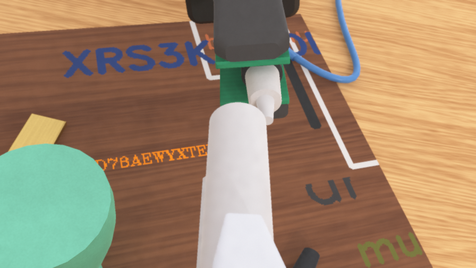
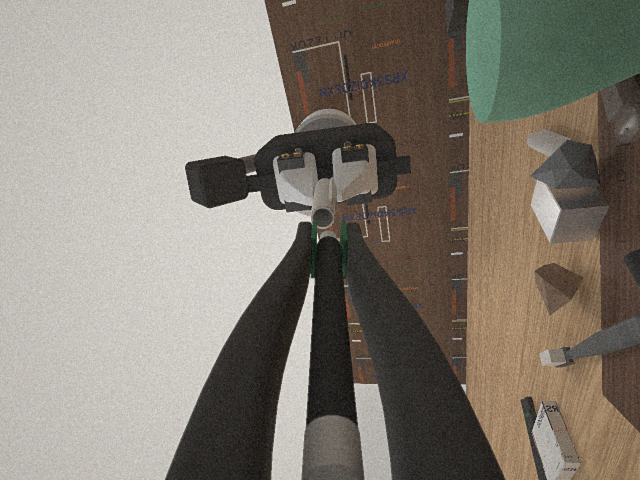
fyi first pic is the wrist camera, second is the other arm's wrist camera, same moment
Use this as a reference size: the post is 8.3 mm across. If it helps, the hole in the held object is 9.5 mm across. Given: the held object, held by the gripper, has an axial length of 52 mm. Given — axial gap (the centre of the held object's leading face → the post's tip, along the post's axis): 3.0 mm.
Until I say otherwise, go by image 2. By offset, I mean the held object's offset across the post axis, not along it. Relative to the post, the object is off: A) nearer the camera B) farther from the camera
A
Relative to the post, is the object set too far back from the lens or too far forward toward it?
Too far forward toward the lens, 6.5 mm.
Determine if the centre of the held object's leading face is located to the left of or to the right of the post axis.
left
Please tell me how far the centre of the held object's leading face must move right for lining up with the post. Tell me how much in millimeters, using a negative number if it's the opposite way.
2.6
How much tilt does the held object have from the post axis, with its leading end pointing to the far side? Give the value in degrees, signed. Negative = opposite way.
2
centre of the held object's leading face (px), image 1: (237, 122)
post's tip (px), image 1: (267, 120)
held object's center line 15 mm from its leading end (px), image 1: (237, 178)
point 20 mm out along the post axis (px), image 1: (276, 193)
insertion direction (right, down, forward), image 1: [-0.03, -0.69, 0.72]
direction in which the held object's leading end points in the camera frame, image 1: [0.00, -0.71, 0.71]
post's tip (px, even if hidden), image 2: (328, 233)
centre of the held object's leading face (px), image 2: (322, 217)
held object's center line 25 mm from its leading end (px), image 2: (323, 201)
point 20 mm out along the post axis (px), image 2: (327, 219)
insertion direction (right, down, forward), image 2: [-0.01, 0.38, -0.92]
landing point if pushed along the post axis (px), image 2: (322, 220)
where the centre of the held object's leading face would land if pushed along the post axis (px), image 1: (237, 113)
